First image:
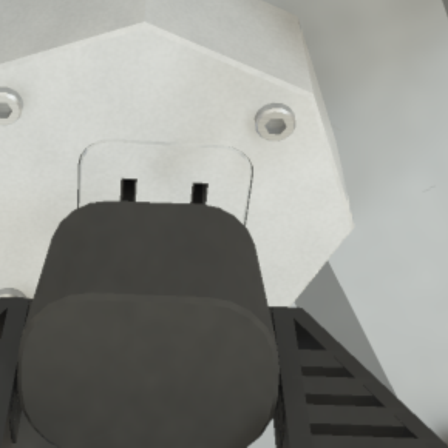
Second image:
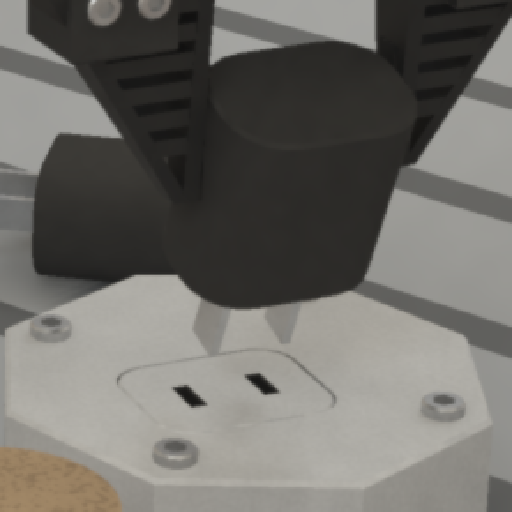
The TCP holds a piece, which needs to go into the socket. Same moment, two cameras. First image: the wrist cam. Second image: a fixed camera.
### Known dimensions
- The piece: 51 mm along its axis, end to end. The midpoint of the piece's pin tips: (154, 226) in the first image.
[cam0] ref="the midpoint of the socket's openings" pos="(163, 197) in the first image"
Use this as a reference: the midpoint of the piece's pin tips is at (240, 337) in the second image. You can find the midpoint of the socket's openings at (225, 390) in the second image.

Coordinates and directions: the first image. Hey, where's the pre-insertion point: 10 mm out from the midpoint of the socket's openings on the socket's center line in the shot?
(162, 234)

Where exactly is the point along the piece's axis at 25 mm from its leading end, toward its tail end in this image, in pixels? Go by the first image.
(151, 289)

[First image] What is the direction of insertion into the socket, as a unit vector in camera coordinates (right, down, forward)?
[0.03, -0.57, 0.82]

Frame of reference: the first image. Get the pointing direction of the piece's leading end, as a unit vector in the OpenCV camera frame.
[0.03, -0.24, 0.97]

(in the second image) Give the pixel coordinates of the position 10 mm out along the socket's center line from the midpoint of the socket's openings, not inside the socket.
(228, 332)

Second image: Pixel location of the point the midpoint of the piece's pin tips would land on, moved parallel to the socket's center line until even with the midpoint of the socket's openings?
(238, 391)

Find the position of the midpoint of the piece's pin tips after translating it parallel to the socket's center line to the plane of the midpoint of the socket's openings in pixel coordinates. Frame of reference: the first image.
(155, 191)

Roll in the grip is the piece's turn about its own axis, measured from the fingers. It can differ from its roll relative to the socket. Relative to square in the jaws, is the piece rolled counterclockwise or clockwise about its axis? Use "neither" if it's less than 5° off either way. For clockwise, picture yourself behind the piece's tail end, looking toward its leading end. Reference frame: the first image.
neither

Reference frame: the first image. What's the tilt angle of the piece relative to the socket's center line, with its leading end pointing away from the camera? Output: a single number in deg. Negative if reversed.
20.3

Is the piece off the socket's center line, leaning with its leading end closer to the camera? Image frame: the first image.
no

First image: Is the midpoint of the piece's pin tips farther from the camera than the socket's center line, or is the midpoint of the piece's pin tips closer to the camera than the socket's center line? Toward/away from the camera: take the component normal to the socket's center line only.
closer

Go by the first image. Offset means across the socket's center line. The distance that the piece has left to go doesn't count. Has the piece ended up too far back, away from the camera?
No

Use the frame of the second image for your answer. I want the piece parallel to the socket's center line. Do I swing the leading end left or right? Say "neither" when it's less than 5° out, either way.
right

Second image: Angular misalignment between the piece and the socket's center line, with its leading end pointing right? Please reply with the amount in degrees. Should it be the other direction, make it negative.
-10.1
